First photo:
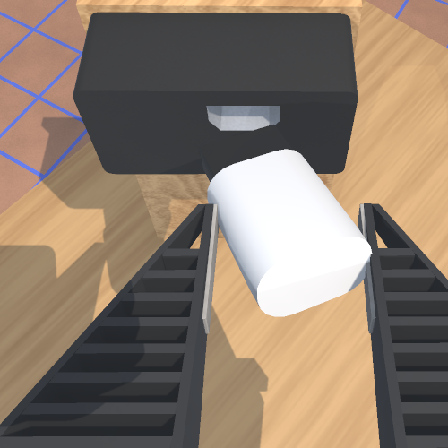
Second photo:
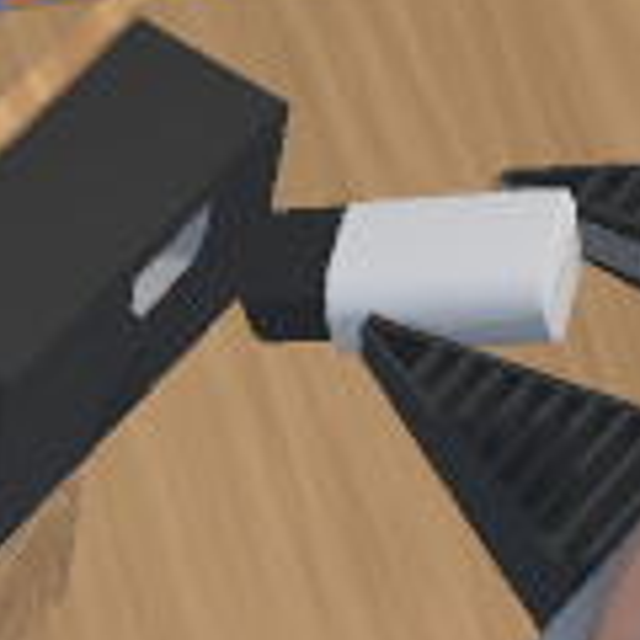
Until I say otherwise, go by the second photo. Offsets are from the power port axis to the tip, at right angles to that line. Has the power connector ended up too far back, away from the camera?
No

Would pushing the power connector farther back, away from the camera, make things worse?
No

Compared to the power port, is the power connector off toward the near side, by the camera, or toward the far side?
Toward the near side, 6.8 mm.

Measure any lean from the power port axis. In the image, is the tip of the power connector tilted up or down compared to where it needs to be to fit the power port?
down

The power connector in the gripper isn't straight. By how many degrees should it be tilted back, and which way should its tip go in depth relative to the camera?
6°, tip toward the camera

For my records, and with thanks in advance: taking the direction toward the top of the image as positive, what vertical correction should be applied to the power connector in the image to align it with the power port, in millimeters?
-4.8 mm

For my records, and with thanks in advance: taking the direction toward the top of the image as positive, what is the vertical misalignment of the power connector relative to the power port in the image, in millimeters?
+4.8 mm

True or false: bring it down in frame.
True
